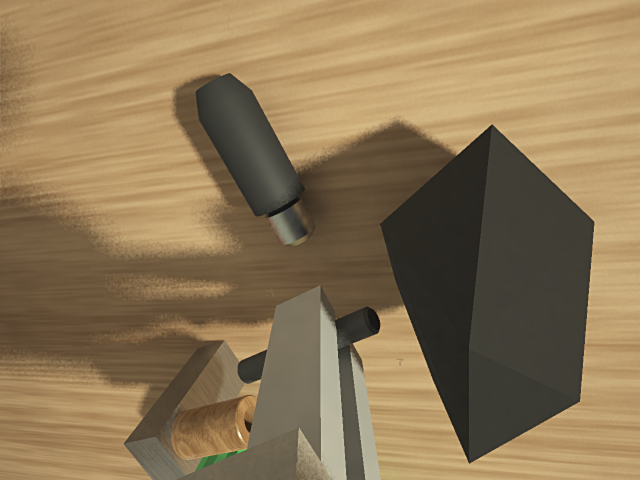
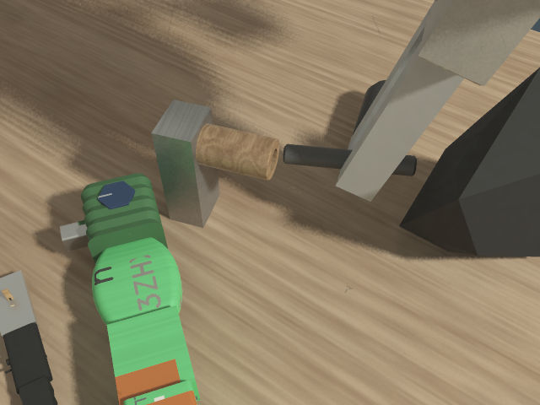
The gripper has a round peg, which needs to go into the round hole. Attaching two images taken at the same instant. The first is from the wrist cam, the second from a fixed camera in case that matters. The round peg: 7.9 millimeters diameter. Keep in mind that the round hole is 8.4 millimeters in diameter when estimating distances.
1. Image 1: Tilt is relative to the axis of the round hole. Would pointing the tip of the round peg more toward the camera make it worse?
No

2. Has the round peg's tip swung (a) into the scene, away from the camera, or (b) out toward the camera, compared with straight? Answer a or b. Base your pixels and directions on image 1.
a

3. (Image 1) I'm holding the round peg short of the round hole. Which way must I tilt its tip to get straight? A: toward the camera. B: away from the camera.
A

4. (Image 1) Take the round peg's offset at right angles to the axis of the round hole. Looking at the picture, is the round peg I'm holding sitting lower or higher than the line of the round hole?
higher

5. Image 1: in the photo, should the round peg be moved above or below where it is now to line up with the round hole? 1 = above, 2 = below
2

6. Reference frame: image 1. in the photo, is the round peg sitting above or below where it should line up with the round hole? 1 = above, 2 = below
1

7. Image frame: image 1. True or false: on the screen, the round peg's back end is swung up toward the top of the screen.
True

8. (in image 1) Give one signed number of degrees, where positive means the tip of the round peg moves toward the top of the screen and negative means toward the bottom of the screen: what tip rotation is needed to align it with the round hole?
5
